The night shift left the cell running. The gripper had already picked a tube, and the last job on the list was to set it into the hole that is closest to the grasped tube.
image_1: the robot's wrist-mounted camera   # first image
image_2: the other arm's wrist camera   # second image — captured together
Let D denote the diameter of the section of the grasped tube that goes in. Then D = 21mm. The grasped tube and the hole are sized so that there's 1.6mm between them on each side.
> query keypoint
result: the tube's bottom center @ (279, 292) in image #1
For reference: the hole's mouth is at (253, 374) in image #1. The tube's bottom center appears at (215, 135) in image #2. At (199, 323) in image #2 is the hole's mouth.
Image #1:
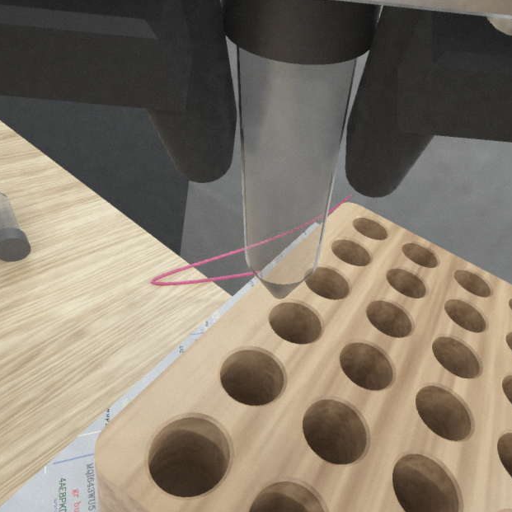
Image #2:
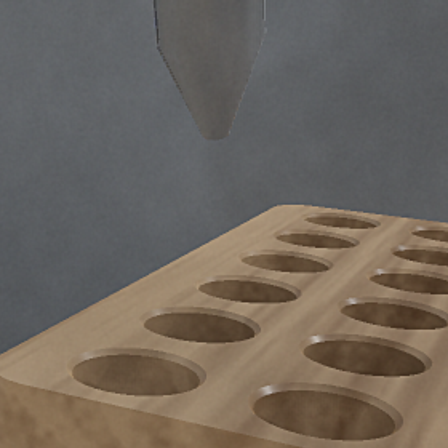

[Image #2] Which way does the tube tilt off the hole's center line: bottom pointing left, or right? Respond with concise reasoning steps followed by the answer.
Bottom at (215, 135)
20 mm back along its center line: (210, 32)
If it were straight, that would be at (227, 28)
The difference has a component of 16.5 px left
At about 5.17 px/mm, that's 16.5 / 5.17 = 3.2 mm
Its upper end leans asin(3.2 / 20) = 9° that way, so its bottom points right
=> Right
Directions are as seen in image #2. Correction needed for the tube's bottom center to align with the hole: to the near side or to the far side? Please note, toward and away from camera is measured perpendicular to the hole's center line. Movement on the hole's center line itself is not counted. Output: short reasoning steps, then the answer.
Image #2: bottom at (215, 135), hole at (199, 323)
Image #1: bottom at (279, 292), hole at (253, 374)
Let g be the gap along the axis, d the offset away from image #2's camera, and s the offset to the right in image #2
s ≈ -0.9 mm
In image #2 it looks 38.4 mm out along the axis: 0.96 g + 0.29 d = 38.4
In image #1 it looks 26.8 mm out along the axis: 0.58 g + 0.81 d + 0.03 s = 26.8
Solving: g = 38.3 mm, d = 5.7 mm
=> Near side
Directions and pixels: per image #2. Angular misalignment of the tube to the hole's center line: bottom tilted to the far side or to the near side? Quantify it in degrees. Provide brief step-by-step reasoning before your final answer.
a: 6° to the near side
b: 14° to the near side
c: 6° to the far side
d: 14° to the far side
If it were straight, the tube would be seen about 84° from end-on
It's seen about 70° from end-on
Its upper end leans 84 - 70 = 14° to the near side, so its bottom points to the far side
=> d
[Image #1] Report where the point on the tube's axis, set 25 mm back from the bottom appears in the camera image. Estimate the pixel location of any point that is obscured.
(283, 239)
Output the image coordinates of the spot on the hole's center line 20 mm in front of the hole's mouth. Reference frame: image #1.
(265, 341)
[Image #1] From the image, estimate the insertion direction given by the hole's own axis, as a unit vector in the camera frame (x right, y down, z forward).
[-0.28, 0.73, 0.63]
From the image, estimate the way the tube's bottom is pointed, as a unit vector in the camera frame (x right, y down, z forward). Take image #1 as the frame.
[-0.08, 0.60, 0.79]
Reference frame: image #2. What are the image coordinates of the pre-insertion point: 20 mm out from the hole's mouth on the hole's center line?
(209, 231)
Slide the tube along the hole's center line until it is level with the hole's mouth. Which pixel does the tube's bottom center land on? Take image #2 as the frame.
(196, 316)
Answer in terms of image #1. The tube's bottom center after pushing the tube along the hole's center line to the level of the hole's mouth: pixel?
(254, 362)
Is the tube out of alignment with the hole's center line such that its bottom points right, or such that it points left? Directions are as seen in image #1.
Right
